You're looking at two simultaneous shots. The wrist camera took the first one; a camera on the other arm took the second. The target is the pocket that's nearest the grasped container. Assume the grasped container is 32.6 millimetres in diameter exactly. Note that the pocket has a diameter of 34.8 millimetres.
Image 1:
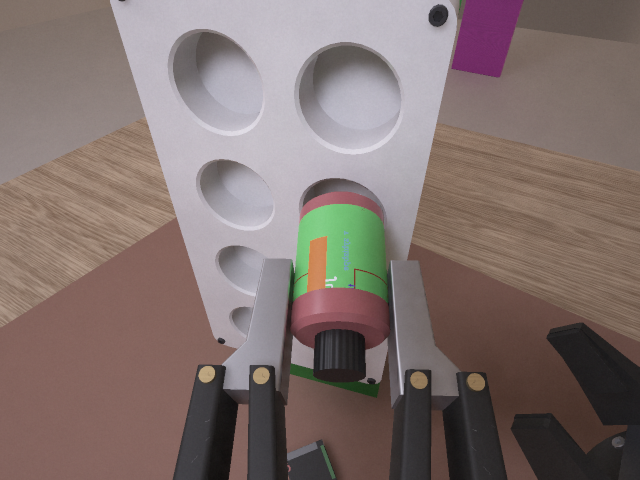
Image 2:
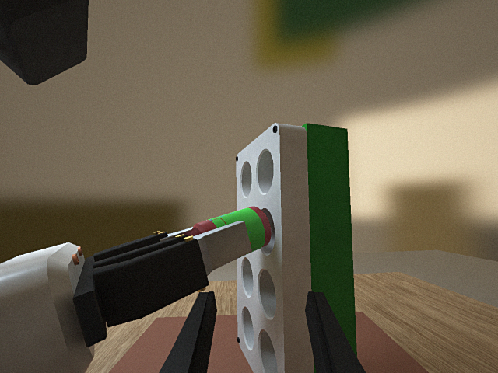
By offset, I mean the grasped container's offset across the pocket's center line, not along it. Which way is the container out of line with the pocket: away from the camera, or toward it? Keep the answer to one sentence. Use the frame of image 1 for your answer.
It is out of line toward the camera.
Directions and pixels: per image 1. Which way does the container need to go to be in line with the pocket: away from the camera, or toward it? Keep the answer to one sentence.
It needs to go away from the camera.
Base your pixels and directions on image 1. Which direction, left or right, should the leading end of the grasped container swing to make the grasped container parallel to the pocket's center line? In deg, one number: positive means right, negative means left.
+17.0
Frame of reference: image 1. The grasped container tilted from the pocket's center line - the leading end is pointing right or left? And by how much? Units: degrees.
17.0 degrees left
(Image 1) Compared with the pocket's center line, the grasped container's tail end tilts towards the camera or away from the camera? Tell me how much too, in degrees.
10.6 degrees away
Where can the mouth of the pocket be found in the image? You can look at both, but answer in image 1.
(341, 217)
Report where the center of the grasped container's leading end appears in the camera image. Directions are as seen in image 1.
(341, 215)
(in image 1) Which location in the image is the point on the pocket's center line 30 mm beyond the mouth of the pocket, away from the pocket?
(321, 267)
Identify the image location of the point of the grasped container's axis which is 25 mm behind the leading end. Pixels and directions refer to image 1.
(340, 270)
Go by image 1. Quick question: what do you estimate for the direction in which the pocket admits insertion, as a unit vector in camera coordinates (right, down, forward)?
[0.28, -0.65, 0.71]
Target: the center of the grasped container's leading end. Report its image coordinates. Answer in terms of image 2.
(259, 225)
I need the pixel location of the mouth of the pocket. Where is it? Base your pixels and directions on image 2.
(264, 231)
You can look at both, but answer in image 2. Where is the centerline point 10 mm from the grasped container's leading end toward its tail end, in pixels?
(249, 229)
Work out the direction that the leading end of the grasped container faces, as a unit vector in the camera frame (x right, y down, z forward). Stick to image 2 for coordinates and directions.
[0.79, -0.22, 0.58]
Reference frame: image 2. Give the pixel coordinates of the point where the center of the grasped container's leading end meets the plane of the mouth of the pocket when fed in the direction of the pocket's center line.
(265, 225)
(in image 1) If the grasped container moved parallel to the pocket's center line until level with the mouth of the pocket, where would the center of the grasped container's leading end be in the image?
(344, 207)
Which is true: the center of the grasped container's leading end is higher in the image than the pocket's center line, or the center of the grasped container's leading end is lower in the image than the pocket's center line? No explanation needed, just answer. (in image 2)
higher
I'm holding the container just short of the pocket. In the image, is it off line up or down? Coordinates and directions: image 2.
up
